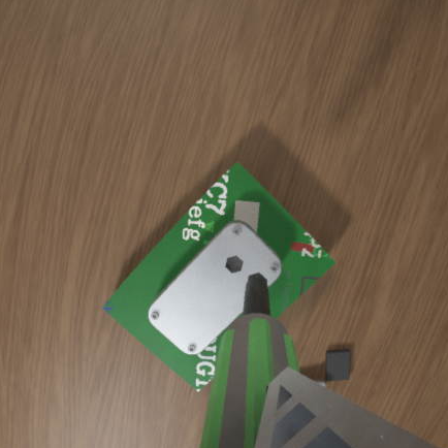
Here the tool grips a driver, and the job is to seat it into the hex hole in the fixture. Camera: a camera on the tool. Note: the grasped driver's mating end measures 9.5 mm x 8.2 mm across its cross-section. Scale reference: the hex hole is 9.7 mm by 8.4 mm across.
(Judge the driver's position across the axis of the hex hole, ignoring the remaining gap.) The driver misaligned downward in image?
Yes
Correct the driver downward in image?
No
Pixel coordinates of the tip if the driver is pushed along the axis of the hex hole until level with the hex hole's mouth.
(254, 266)
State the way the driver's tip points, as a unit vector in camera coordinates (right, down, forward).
[-0.03, -0.32, 0.95]
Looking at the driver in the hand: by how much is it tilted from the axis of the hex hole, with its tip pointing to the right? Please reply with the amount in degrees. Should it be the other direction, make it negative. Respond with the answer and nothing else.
2
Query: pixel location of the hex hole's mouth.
(234, 264)
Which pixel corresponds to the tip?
(256, 282)
